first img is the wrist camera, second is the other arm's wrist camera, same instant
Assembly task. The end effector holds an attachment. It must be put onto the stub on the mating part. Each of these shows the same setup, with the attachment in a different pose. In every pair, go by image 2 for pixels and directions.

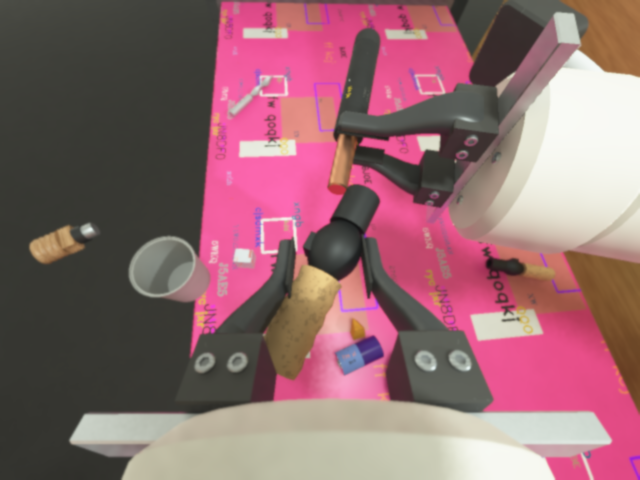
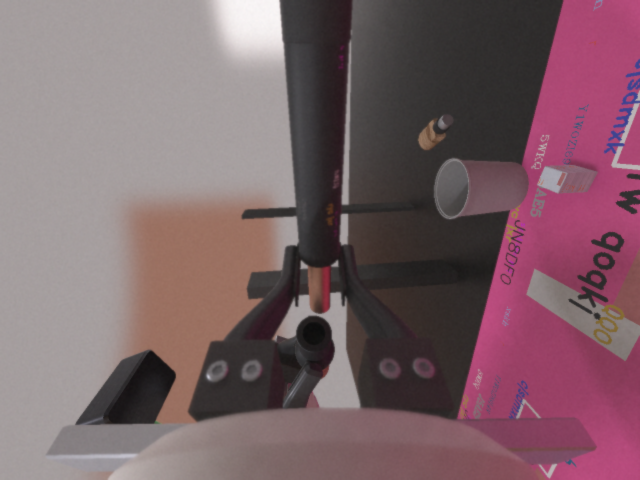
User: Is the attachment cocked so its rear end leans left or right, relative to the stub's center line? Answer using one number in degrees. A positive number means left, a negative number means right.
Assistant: 0
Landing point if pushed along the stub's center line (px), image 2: (313, 329)
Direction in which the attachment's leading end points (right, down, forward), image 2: [0.00, -0.59, -0.81]

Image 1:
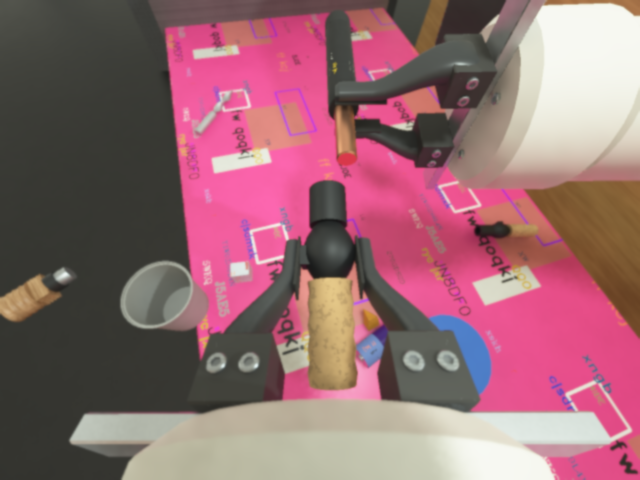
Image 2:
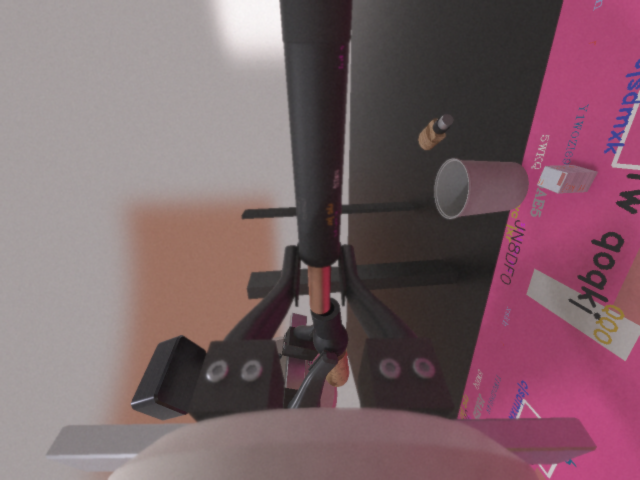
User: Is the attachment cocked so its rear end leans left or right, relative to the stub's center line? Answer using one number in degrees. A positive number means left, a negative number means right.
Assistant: -7
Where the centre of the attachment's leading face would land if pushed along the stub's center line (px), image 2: (325, 290)
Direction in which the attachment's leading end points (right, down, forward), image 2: [-0.13, -0.78, -0.61]

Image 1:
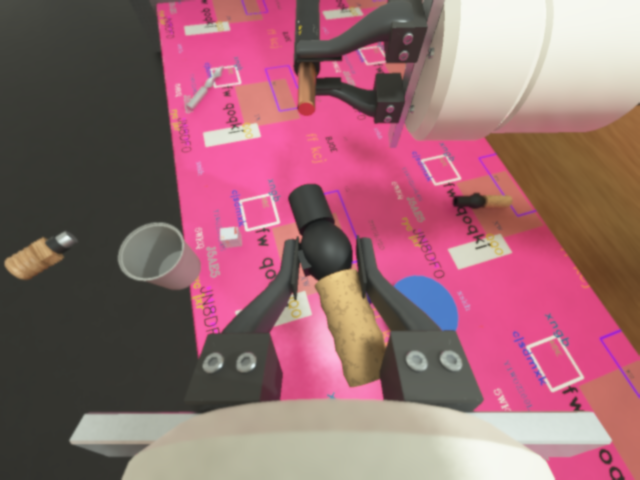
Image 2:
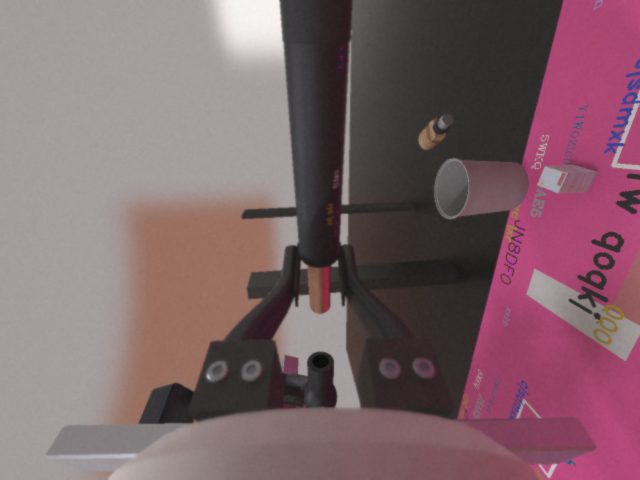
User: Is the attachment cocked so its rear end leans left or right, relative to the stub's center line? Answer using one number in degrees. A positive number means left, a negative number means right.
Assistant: 1
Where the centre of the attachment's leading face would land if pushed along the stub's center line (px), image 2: (319, 306)
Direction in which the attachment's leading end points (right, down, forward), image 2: [0.00, -0.94, -0.35]

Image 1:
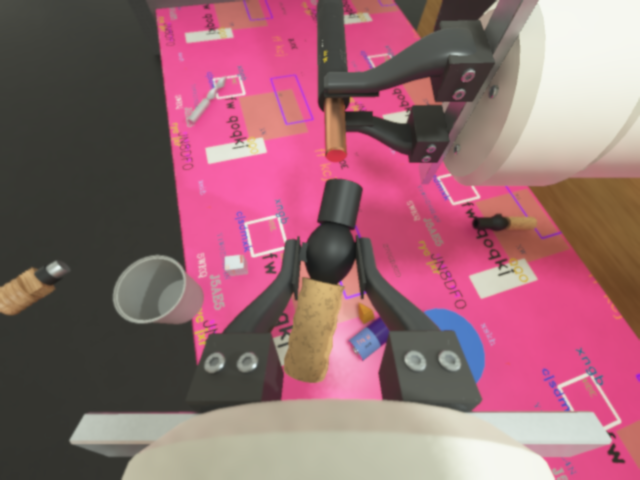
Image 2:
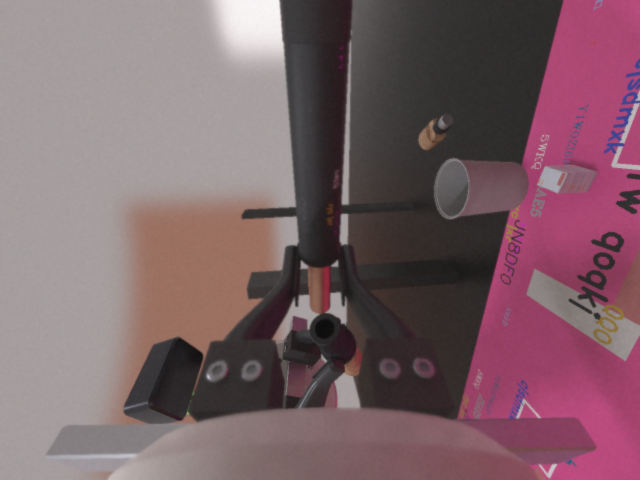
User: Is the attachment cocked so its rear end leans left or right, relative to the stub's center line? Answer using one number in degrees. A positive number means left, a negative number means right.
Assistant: -16
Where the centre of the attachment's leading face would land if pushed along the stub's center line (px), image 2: (324, 311)
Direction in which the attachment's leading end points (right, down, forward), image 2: [-0.28, -0.59, -0.76]

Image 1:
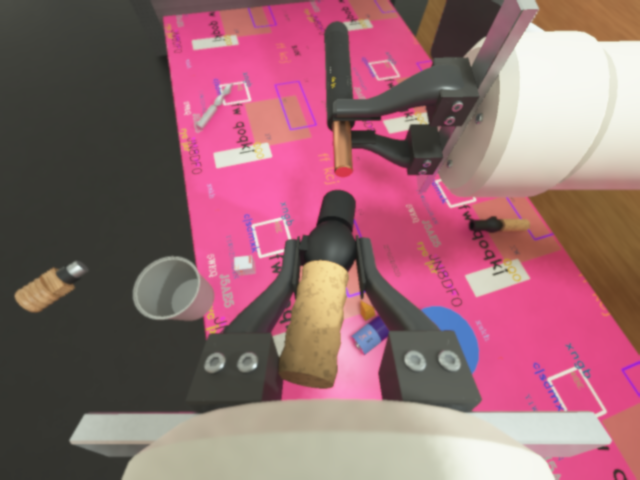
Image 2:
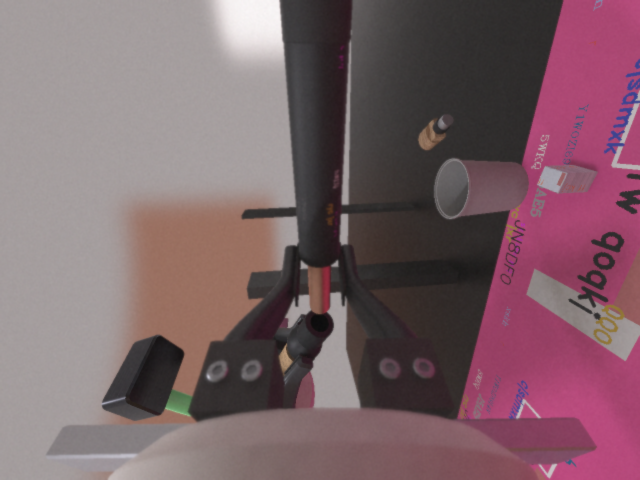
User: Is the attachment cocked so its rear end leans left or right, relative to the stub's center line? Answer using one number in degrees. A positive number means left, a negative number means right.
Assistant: 18
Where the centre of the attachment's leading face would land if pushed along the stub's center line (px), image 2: (319, 301)
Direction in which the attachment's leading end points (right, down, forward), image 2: [0.31, -0.63, -0.71]

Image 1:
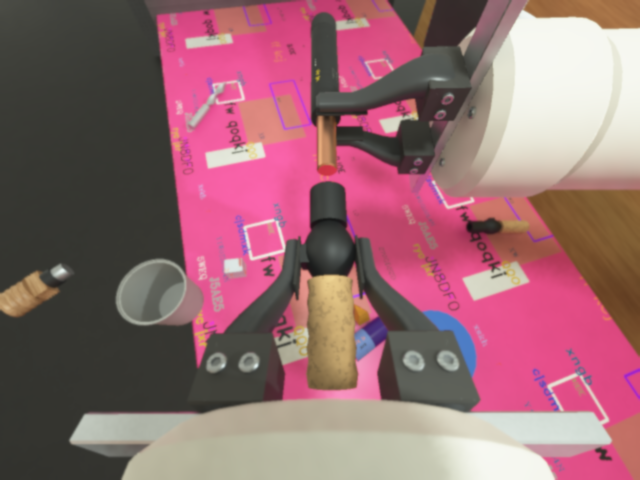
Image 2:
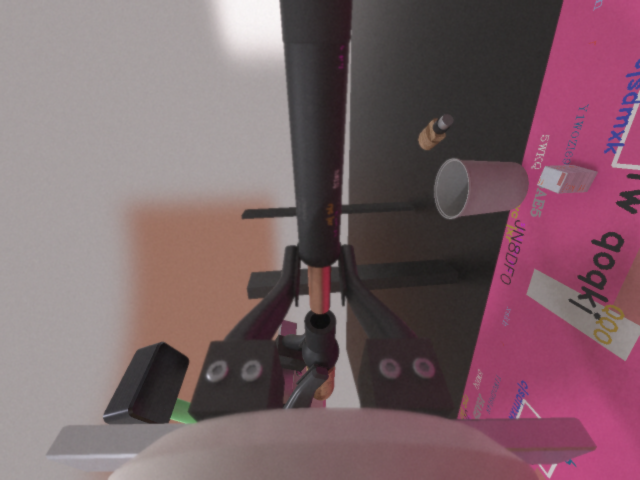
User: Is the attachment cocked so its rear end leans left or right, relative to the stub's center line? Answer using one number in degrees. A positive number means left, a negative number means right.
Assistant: 0
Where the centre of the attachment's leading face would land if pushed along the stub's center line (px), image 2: (320, 306)
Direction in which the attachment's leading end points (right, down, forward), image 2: [-0.01, -0.78, -0.62]
